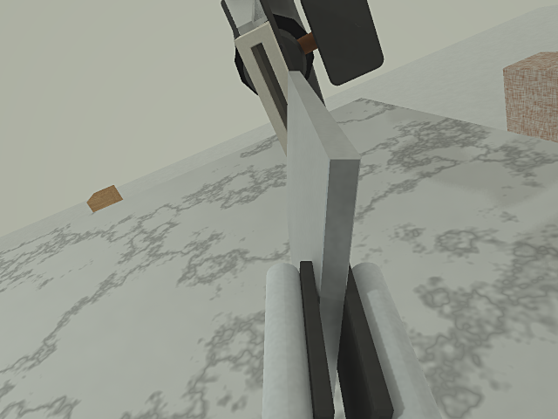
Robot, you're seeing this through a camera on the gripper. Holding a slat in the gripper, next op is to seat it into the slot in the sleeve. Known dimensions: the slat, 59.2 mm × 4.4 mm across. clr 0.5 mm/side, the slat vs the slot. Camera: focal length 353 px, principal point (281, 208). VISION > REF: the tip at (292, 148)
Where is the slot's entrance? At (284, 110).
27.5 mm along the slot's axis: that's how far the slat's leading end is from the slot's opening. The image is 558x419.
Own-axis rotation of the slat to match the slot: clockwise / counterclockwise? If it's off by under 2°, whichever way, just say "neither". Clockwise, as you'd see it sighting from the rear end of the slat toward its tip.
Counterclockwise

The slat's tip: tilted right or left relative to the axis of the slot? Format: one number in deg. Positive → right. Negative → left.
-1

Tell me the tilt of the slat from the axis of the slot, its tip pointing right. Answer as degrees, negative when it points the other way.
-1

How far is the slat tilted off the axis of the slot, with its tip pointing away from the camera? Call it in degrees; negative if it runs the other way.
1

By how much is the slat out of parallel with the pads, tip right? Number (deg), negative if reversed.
-1

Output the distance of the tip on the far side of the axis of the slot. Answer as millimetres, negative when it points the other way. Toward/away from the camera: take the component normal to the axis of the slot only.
9

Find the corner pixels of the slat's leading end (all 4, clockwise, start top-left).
(287, 71), (299, 71), (296, 213), (286, 213)

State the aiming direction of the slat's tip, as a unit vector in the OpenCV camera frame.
[-0.04, -0.46, 0.89]

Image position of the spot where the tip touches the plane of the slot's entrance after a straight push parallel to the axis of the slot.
(289, 129)

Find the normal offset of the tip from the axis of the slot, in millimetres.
9 mm
